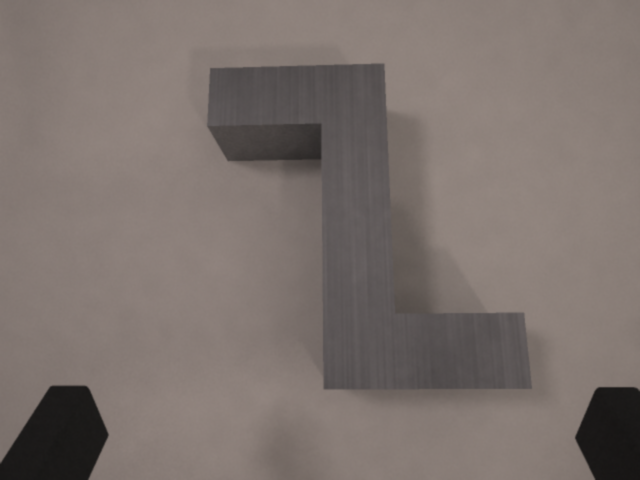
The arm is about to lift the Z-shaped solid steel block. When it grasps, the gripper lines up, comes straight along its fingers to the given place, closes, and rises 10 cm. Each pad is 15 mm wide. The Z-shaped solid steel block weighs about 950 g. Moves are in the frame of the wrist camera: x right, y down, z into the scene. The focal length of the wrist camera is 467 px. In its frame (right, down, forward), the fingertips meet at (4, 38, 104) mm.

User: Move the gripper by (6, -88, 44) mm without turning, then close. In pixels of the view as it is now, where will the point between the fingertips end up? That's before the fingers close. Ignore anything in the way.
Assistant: (351, 81)

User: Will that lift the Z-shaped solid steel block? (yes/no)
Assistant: no
